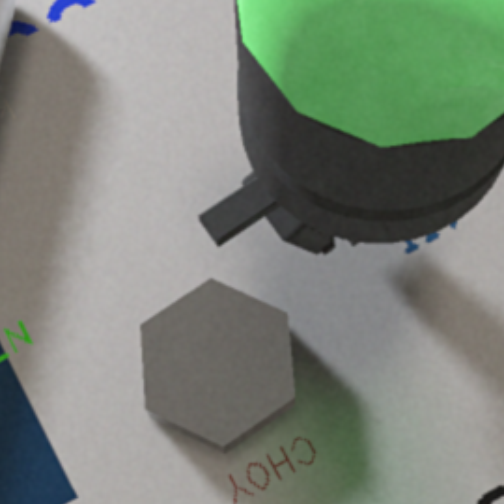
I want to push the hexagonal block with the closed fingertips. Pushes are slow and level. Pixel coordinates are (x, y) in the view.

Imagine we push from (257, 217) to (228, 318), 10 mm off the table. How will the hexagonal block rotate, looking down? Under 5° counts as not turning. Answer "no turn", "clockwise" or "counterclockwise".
no turn
